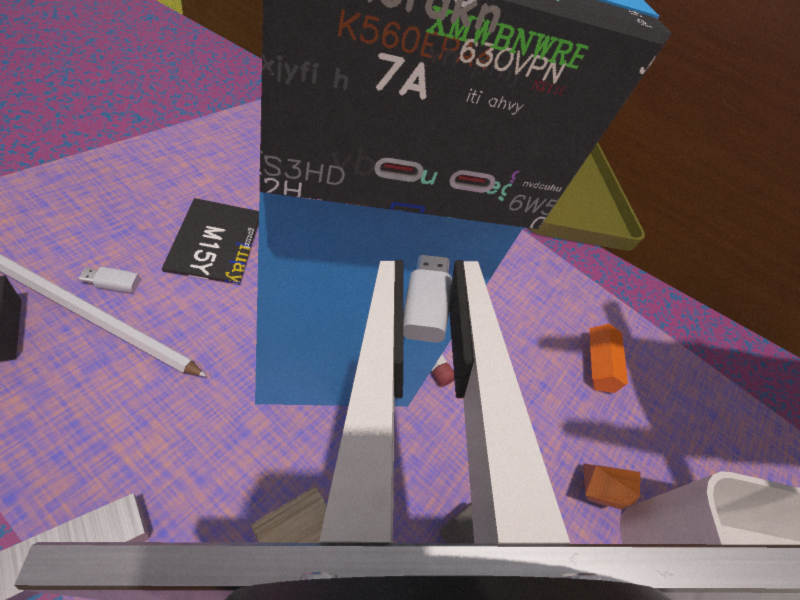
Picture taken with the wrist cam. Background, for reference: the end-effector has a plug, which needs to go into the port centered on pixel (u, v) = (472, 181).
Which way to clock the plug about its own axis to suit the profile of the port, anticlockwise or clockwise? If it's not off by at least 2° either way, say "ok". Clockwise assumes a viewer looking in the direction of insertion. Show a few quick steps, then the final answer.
Across its tip, its midline runs from (418, 257) to (449, 260)
Matched to the port, that would run from (419, 254) to (448, 263)
So it's rolled about 15° anticlockwise
So: Clockwise

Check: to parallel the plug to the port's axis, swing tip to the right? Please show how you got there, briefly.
Tip at (434, 258)
20 mm back along its center line: (425, 319)
If it were straight, that would be at (445, 321)
The difference has a component of 19.0 px to the left
At about 4.21 px/mm, that's 19.0 / 4.21 = 4.5 mm
Its tail end leans asin(4.5 / 20) = 13° that way, so its tip points to the right
So: No

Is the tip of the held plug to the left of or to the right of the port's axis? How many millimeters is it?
Left, 13.5 mm

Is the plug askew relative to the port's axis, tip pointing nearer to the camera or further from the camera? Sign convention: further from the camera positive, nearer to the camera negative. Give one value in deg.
6

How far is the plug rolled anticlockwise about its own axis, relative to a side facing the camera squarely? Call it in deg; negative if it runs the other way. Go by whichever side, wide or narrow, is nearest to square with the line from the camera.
2

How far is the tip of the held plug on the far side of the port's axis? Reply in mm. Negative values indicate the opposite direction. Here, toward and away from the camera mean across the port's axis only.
18.4

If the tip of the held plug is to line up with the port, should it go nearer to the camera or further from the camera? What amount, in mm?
Nearer, 18.4 mm
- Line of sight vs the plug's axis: 46°
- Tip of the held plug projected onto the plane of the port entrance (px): (431, 247)
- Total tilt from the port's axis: 14°
